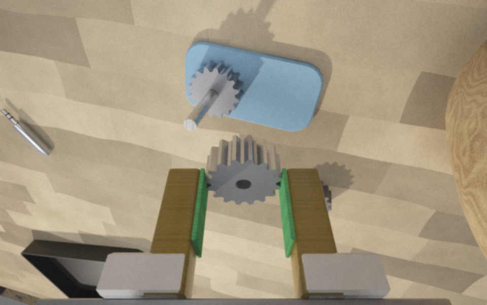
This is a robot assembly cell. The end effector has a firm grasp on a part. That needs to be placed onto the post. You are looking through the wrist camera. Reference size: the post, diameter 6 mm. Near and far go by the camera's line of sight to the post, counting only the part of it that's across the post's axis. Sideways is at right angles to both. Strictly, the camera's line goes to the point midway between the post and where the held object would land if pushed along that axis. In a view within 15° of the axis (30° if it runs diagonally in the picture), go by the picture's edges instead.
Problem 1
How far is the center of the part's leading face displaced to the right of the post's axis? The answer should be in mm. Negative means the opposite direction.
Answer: 27.1
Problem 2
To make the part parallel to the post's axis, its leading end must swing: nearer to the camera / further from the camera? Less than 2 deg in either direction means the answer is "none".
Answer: further
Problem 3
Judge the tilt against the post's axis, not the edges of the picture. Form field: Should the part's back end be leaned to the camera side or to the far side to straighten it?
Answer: The back end should be leaned 4° to the camera side.
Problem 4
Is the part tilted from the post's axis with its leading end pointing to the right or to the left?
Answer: left
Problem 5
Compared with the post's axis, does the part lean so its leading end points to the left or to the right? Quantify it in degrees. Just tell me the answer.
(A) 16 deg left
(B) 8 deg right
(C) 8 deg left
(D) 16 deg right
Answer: A
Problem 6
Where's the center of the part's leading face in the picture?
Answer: (243, 160)
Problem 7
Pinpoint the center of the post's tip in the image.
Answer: (189, 125)
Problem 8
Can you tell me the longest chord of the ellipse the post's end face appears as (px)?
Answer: 14
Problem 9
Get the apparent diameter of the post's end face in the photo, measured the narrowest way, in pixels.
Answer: 10
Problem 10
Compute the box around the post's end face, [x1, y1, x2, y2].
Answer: [183, 119, 196, 130]
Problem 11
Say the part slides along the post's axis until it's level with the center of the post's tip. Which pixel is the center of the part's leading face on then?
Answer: (249, 144)
